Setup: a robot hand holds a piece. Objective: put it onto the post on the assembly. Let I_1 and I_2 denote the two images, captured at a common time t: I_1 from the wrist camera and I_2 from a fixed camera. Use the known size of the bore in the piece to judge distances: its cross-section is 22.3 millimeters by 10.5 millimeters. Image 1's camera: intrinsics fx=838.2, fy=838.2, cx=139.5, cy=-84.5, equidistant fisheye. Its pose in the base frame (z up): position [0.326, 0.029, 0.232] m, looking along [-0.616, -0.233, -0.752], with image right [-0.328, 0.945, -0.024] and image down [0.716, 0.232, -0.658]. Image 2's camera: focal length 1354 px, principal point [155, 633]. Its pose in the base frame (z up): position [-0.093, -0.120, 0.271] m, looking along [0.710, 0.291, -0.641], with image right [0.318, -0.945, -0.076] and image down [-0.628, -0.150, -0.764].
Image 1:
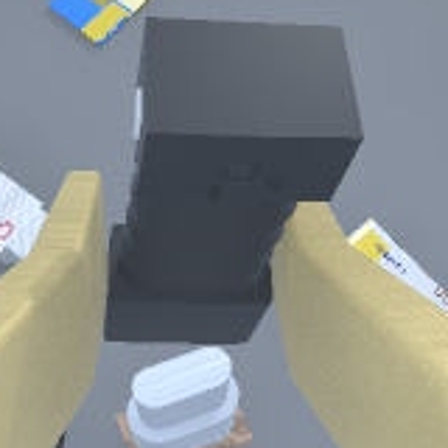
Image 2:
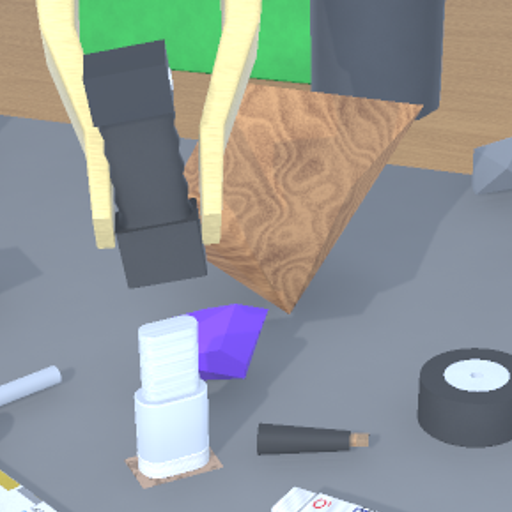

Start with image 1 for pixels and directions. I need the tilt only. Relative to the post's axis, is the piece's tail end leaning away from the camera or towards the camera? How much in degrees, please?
Away, 3 deg
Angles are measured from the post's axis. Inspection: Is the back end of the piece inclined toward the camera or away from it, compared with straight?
The back end is inclined 3° away from the camera.
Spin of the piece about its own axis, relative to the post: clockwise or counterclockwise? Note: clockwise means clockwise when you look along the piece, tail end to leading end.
Clockwise
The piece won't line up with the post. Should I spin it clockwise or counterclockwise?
Spin it 20° counterclockwise.
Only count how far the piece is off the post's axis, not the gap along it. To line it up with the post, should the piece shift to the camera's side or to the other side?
the camera's side
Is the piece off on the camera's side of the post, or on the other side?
the other side
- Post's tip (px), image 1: [182, 377]
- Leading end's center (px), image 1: [176, 308]
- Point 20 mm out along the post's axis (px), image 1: [181, 351]
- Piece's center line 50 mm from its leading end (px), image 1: [223, 168]
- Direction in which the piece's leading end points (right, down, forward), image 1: [-0.09, 0.74, 0.66]
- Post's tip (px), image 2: [167, 326]
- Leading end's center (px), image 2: [167, 271]
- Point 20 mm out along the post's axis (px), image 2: [165, 272]
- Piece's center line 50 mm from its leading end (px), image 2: [137, 124]
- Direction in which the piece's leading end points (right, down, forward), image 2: [0.18, 0.67, 0.72]
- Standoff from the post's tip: 24 mm
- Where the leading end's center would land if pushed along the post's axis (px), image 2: [170, 337]
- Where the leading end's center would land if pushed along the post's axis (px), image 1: [177, 345]
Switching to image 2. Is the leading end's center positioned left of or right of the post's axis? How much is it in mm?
Right, 1 mm
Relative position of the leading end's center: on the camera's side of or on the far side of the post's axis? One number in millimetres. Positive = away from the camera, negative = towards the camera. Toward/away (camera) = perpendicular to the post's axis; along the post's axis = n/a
-7
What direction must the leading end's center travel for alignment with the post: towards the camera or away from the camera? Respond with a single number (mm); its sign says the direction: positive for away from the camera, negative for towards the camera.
7
